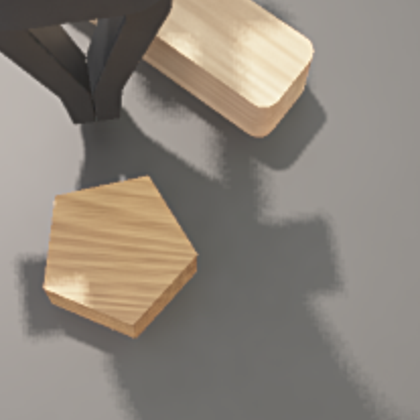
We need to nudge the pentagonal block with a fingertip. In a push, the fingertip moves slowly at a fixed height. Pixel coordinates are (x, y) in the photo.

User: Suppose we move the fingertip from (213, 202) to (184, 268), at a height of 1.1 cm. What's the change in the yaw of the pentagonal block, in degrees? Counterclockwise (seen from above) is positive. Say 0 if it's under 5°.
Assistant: -30
